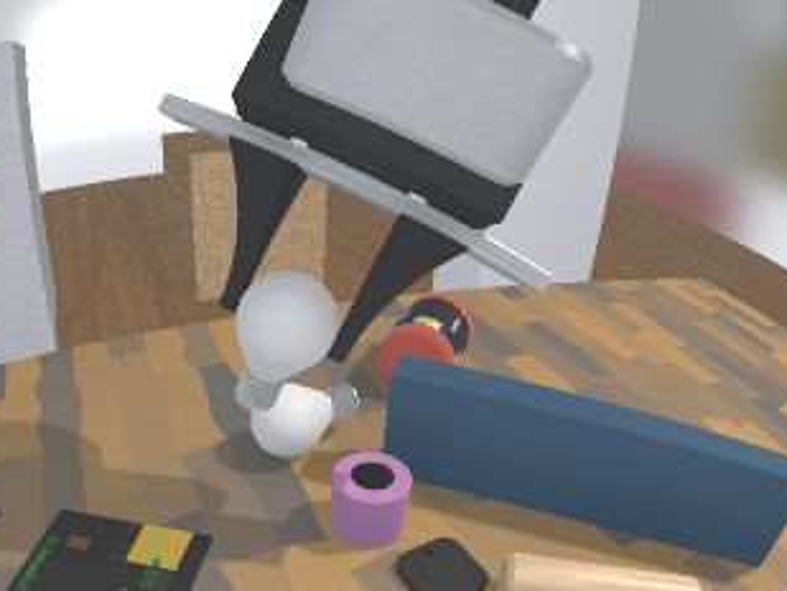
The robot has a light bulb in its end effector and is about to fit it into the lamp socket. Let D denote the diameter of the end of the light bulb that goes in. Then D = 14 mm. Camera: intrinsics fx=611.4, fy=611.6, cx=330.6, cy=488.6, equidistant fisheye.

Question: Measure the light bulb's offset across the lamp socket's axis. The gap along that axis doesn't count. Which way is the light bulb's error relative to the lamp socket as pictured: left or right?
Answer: Left
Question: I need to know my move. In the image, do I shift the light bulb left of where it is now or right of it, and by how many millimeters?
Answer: Right of it, 40.2 mm
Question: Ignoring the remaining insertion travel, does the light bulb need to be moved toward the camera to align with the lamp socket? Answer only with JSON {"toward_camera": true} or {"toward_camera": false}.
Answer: {"toward_camera": true}
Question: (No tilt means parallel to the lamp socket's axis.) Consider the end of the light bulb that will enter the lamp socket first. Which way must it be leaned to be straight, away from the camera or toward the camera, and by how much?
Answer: Toward the camera, 7°
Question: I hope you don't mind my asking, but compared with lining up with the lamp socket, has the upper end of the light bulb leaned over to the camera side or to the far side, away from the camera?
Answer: Camera side
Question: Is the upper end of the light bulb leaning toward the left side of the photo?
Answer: No
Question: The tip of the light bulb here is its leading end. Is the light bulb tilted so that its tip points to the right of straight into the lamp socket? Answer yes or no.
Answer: no
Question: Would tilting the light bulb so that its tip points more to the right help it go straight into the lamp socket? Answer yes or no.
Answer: yes
